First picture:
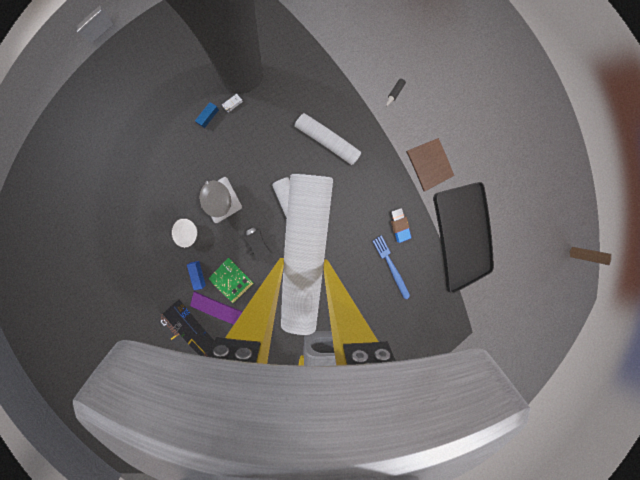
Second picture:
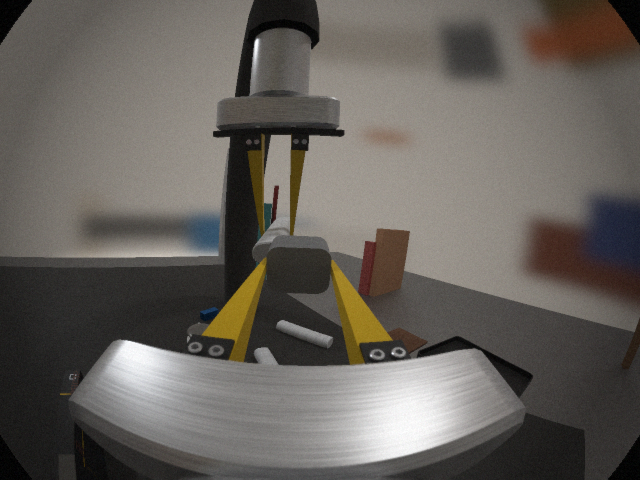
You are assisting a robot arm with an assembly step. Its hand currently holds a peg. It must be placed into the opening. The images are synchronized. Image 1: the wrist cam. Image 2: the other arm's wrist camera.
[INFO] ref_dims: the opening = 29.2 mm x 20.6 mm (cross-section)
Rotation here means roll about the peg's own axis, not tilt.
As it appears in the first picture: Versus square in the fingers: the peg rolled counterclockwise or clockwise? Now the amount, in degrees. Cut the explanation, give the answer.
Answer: clockwise, 8.6 degrees
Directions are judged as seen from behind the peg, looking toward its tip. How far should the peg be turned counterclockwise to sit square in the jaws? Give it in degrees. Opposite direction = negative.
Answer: 8.6
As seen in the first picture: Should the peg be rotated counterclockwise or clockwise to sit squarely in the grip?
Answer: counterclockwise
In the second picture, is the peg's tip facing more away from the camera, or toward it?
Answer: toward
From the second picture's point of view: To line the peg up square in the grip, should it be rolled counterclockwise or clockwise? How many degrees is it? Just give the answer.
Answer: clockwise, 8.6 degrees
